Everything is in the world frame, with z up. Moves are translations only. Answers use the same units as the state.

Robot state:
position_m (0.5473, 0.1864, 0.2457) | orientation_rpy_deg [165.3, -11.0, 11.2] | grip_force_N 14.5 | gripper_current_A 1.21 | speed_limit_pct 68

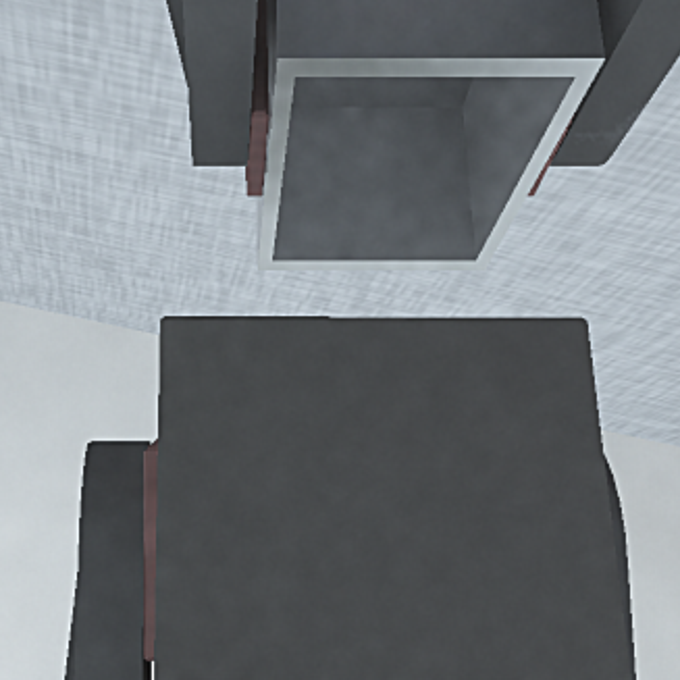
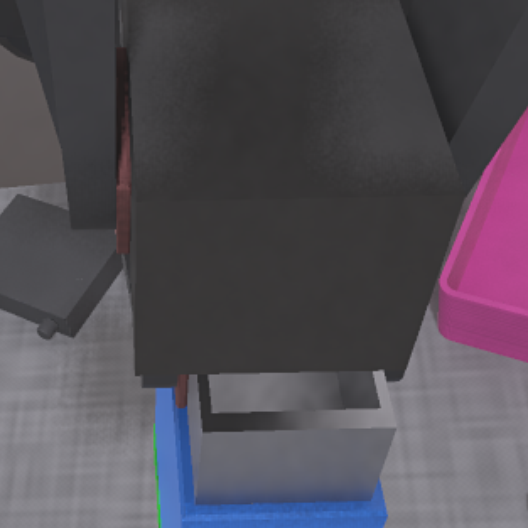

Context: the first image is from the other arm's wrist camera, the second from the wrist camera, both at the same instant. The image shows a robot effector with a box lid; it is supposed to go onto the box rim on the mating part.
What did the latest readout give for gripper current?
1.21 A

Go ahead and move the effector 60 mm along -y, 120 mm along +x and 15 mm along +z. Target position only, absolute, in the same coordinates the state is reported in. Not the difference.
(0.6673, 0.1264, 0.2607)
